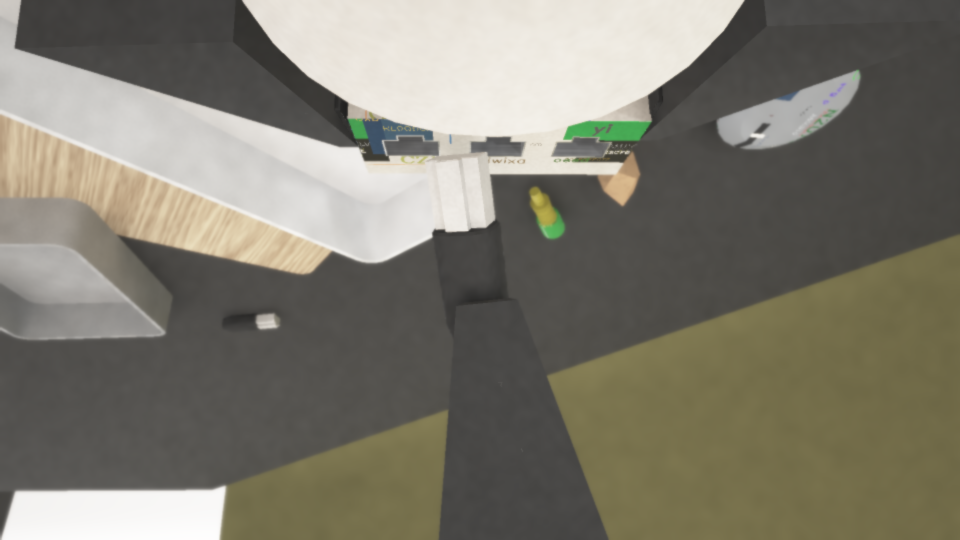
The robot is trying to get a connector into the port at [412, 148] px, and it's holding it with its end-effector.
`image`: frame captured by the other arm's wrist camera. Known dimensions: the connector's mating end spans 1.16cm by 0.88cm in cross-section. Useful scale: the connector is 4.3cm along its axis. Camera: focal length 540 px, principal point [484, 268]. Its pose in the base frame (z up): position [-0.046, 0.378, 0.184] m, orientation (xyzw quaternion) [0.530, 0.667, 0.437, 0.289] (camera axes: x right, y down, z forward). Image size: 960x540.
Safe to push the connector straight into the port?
Not yet. Tilt the connector's tail end 9 deg left and 33 deg towards the camera, pivoting on its tip. Turn it 23 deg clockwise, as seen from its tail end. Move the connector 9.6 mm left and 8.7 mm away from the camera. Then guide it straight in.
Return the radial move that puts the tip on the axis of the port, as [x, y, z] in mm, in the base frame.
[10.1, -7.7, -2.3]
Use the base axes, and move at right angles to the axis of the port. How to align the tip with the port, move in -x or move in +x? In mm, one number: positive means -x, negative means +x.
-10.1
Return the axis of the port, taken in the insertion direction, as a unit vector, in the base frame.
[-0.22, 0.00, -0.98]
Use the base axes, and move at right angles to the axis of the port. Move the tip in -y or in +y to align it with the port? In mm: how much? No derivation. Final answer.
-y, 7.7 mm
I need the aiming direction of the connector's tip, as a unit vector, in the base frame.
[-0.66, -0.26, -0.70]
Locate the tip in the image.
[456, 156]
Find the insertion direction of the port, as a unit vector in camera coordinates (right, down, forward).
[-0.02, -0.97, 0.25]
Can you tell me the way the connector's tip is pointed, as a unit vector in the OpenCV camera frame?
[-0.12, -0.94, -0.32]
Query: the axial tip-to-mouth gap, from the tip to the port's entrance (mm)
5.9 mm
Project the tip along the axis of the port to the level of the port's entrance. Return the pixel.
[456, 130]
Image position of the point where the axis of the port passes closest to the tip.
[411, 172]
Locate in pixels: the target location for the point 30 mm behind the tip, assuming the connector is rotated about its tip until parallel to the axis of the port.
[456, 296]
